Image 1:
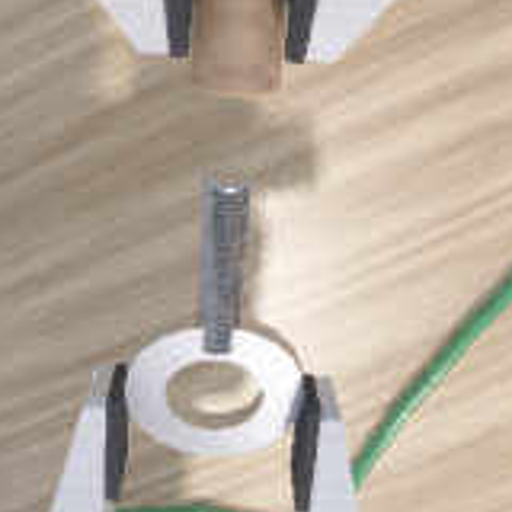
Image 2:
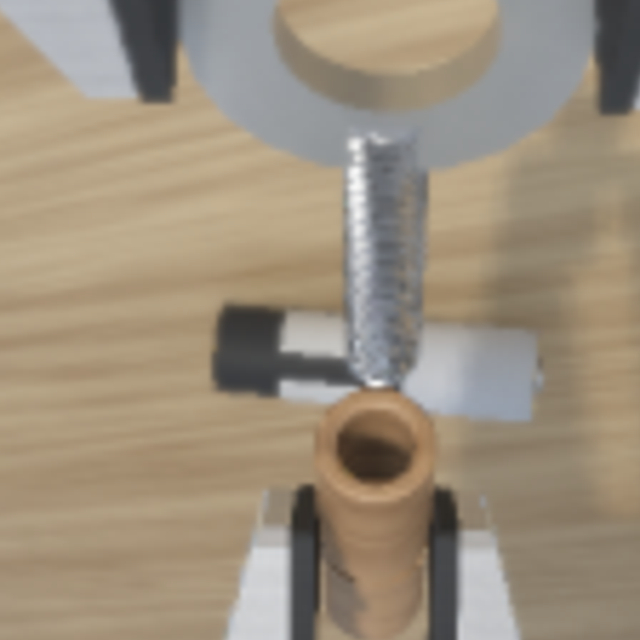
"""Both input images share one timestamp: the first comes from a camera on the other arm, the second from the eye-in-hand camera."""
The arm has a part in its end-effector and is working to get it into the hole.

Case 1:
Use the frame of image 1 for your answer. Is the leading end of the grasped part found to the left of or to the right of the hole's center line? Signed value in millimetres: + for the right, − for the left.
-0.4
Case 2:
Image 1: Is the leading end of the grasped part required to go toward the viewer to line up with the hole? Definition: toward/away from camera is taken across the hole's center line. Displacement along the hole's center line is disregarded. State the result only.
Yes
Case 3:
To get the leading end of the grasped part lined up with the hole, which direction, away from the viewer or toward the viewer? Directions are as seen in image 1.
Toward
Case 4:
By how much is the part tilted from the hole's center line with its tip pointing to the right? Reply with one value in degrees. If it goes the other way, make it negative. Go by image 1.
0.0
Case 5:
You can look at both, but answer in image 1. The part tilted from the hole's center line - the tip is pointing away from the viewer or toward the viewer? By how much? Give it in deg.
Toward, 9.8 degrees
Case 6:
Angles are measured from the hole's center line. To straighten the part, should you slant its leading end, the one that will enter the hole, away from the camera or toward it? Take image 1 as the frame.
away
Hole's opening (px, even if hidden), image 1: (235, 85)
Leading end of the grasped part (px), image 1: (227, 175)
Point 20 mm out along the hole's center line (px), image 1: (227, 241)
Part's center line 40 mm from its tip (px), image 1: (213, 408)
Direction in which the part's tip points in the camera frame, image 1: [0.00, -0.84, -0.53]
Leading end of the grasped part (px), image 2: (382, 356)
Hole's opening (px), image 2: (375, 442)
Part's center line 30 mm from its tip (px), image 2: (386, 76)
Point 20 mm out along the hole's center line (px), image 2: (377, 331)
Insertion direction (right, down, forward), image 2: [0.06, 0.45, 0.89]
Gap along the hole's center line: 12.1 mm
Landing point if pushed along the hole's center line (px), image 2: (380, 421)
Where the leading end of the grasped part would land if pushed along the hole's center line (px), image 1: (232, 80)
